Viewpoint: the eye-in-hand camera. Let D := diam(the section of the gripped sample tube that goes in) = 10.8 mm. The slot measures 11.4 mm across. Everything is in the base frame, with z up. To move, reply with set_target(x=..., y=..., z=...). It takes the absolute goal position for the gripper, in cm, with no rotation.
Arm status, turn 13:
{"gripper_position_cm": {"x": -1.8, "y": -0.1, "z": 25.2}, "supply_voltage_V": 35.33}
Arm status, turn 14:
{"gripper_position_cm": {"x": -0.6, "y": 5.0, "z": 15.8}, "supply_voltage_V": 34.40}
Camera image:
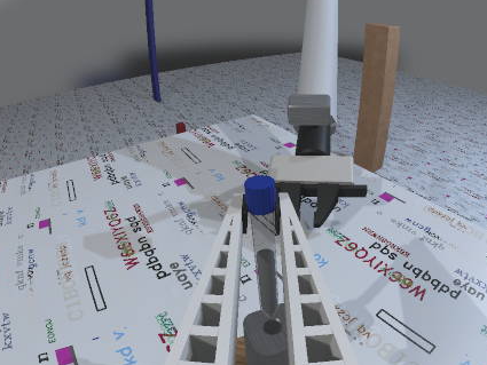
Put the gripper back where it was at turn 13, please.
set_target(x=-1.8, y=-0.1, z=25.2)
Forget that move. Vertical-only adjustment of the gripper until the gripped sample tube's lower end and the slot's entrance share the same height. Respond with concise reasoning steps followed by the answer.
Now at {"x": -0.6, "y": 5.0, "z": 15.8}
Move by {"x": 0.0, "y": 0.0, "z": -1.1}
x: -0.6 + 0.0 = -0.6
y: 5.0 + 0.0 = 5.0
z: 15.8 - 1.1 = 14.7
Final answer: set_target(x=-0.6, y=5.0, z=14.7)
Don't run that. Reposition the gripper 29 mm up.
set_target(x=-0.6, y=5.0, z=18.7)
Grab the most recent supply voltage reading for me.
34.40 V
